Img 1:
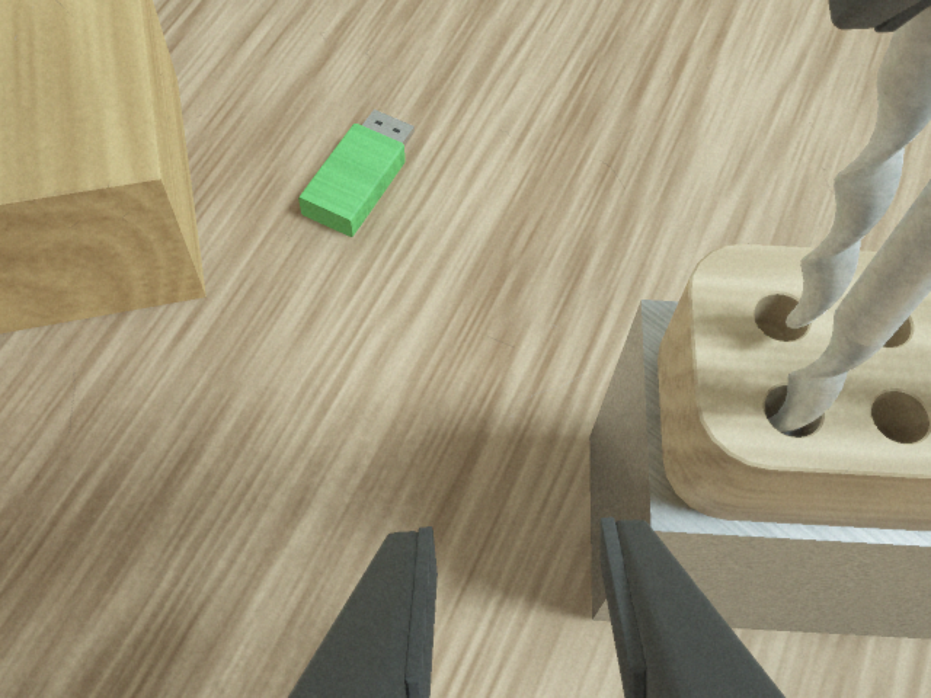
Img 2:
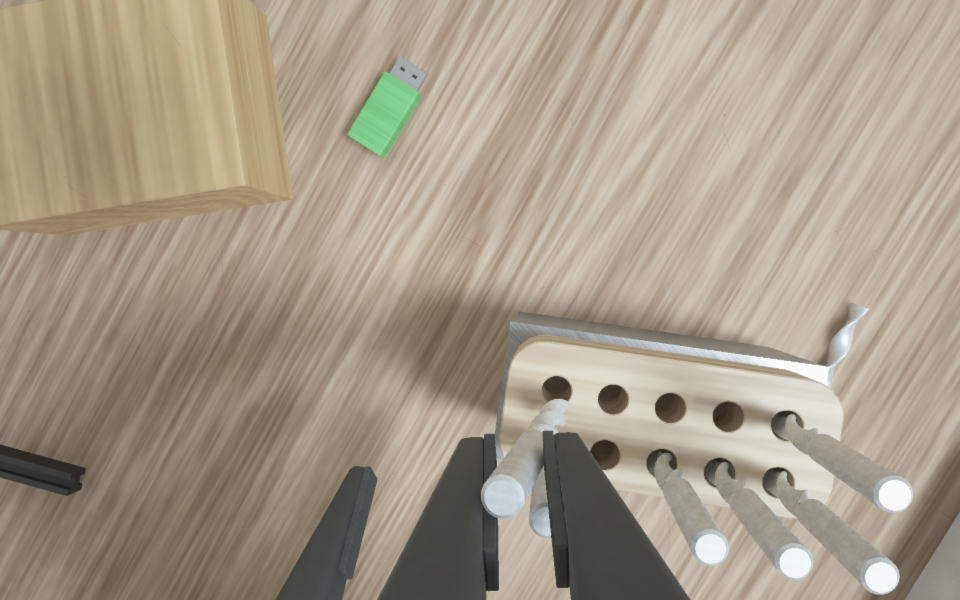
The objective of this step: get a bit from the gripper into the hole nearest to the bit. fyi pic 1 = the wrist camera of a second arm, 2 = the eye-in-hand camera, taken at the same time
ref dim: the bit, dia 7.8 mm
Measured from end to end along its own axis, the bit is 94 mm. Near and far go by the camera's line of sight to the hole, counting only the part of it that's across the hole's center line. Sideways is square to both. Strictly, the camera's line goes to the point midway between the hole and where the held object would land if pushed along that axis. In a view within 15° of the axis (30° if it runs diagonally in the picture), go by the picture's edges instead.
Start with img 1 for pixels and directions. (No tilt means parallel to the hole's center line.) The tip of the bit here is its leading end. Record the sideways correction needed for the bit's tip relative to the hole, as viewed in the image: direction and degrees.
Left, 5°
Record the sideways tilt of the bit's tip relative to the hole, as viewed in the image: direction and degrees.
Right, 5°
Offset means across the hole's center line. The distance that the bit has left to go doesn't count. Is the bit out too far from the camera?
No
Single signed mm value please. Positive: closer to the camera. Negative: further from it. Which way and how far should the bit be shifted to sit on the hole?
-2.8
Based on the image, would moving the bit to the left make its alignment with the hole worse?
No
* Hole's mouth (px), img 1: [782, 316]
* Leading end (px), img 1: [806, 313]
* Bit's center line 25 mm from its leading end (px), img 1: [847, 222]
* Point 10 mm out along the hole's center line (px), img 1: [802, 285]
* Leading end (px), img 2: [557, 408]
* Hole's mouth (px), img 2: [556, 391]
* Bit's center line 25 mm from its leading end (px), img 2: [548, 424]
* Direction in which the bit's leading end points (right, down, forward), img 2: [0.21, -0.02, 0.98]
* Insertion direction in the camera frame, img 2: [0.10, -0.03, 0.99]
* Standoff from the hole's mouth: 7.8 mm
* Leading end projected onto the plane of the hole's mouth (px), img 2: [557, 404]
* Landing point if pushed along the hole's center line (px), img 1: [789, 337]
